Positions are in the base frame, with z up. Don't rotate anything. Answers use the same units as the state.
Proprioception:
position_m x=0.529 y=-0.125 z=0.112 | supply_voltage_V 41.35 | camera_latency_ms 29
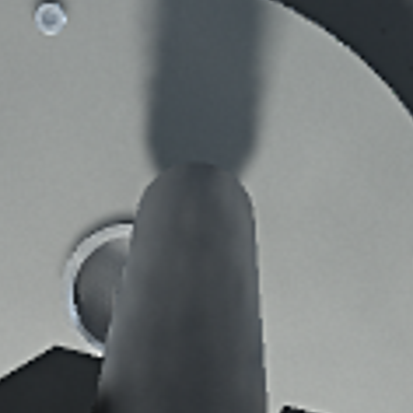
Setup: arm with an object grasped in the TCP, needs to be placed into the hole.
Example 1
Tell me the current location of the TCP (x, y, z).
x=0.529 y=-0.125 z=0.112
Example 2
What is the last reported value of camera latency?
29 ms
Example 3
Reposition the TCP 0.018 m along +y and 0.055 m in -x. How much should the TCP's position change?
x=-0.055 y=0.018 z=0.000
